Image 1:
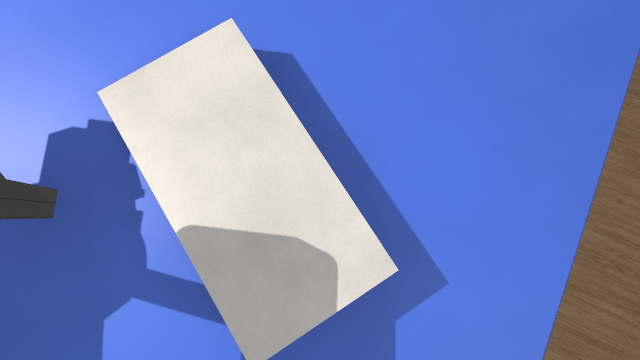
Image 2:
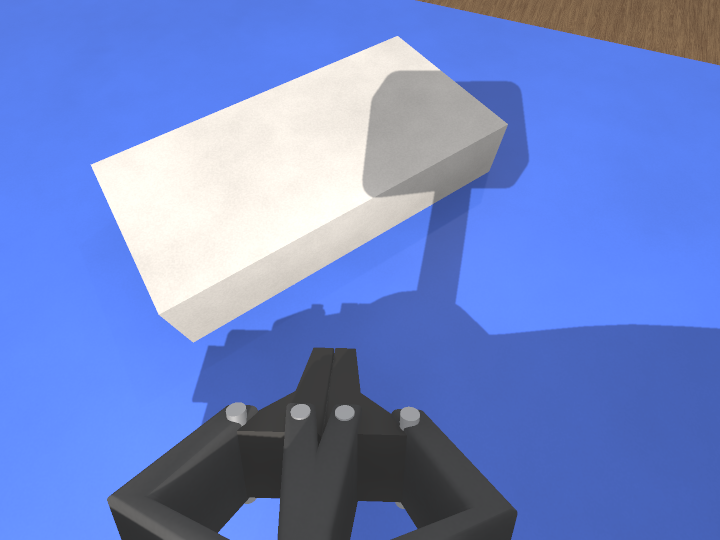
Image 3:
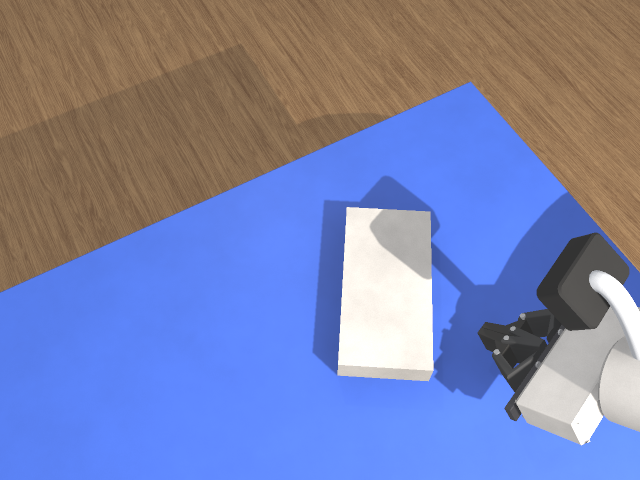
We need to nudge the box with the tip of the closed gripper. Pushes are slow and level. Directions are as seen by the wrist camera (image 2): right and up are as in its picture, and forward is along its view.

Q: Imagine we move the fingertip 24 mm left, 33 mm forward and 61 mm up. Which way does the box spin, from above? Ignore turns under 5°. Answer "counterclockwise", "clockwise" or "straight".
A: clockwise

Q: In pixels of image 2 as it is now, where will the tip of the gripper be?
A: (280, 204)

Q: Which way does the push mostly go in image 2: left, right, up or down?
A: up
